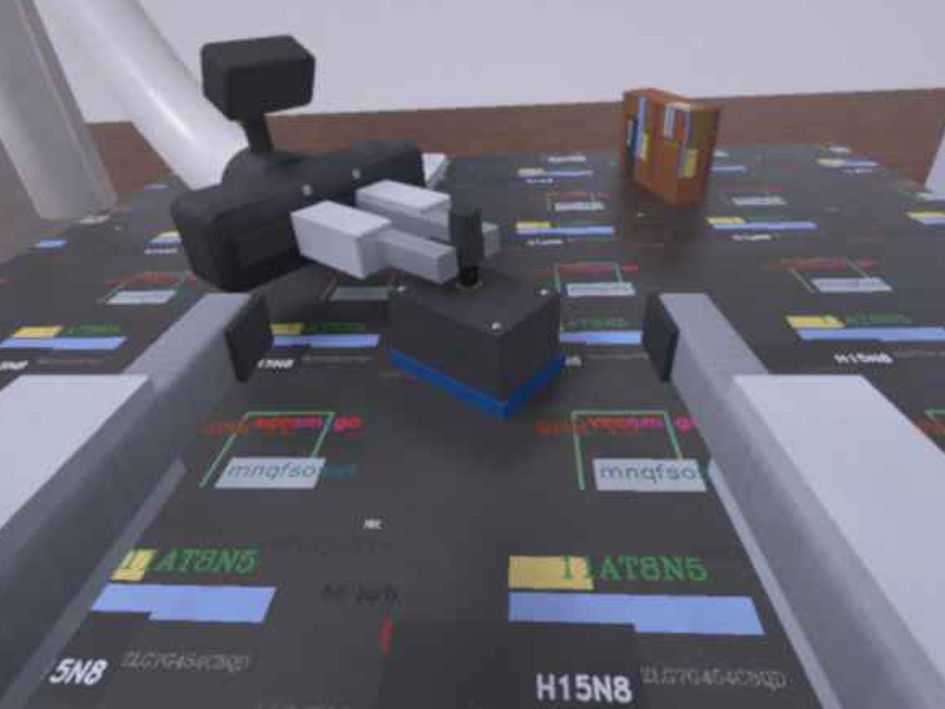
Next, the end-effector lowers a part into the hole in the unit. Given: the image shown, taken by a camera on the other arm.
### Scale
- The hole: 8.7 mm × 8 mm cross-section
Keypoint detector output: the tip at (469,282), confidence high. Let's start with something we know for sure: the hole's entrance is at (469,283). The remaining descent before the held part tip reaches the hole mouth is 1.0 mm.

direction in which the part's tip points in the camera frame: [0.05, 0.85, 0.53]
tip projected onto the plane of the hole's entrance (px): (469,284)
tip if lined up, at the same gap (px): (469,282)
